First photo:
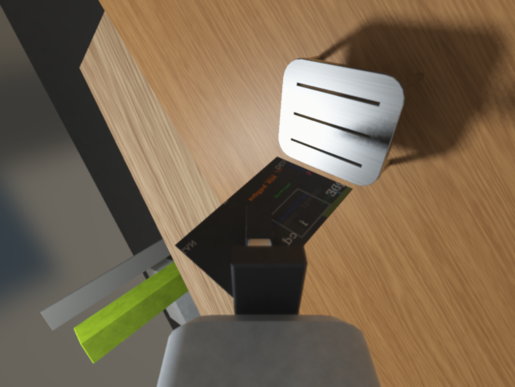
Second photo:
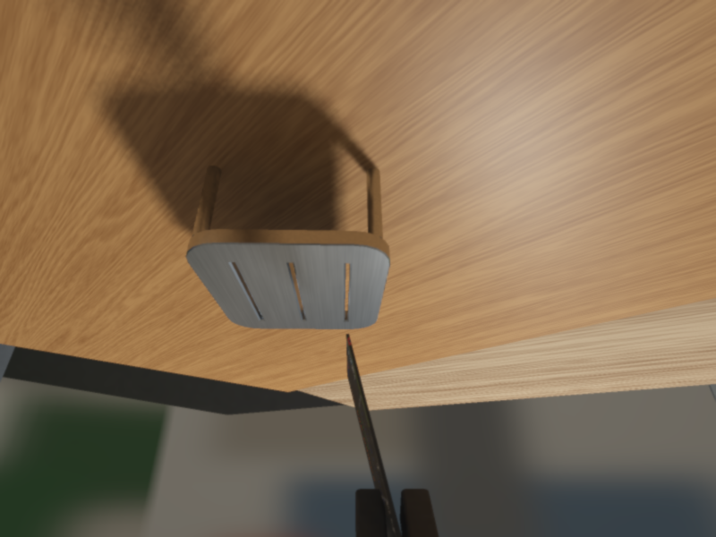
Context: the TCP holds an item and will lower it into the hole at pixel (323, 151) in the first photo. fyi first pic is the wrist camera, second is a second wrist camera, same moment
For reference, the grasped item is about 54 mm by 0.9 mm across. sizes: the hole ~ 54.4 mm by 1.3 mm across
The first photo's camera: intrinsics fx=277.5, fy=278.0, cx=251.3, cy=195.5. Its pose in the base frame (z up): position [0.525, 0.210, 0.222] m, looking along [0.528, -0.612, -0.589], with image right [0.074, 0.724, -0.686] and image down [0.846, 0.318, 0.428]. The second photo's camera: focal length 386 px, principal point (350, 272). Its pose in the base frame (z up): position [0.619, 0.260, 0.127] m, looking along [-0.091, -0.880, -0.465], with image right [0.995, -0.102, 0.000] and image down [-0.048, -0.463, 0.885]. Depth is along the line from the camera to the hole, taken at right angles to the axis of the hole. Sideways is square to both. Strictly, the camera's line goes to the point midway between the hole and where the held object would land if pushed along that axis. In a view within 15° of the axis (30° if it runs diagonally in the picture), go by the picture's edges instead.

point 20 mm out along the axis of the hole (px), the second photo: (346, 345)
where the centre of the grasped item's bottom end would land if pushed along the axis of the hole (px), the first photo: (334, 156)
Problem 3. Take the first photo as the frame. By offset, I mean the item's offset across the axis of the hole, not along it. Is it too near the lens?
Yes
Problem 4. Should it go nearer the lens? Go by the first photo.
No
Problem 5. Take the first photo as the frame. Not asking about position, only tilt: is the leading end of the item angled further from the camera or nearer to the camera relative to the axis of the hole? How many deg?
nearer, 11 degrees
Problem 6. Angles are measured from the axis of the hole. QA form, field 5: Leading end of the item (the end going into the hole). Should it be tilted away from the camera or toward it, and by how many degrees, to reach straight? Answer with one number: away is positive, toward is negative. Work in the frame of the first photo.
11°
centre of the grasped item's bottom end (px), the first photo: (311, 171)
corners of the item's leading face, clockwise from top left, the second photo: (345, 335), (348, 334), (349, 374), (346, 374)
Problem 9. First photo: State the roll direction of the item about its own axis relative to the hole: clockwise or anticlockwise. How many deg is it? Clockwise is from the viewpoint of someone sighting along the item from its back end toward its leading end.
anticlockwise, 1 degree
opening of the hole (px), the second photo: (346, 297)
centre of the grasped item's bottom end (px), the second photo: (347, 358)
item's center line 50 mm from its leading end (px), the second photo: (389, 523)
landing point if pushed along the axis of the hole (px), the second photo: (347, 288)
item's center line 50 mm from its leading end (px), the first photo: (257, 225)
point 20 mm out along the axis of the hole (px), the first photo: (306, 161)
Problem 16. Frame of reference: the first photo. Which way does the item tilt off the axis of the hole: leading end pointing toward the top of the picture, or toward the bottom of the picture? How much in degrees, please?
up, 9 degrees
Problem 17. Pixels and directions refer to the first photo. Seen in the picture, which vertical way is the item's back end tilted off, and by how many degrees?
Down, 9°
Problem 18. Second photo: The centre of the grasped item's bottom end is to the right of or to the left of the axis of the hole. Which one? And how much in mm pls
right, 0.4 mm
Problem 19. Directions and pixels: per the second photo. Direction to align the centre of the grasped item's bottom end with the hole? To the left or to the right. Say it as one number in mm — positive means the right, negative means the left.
-0.4
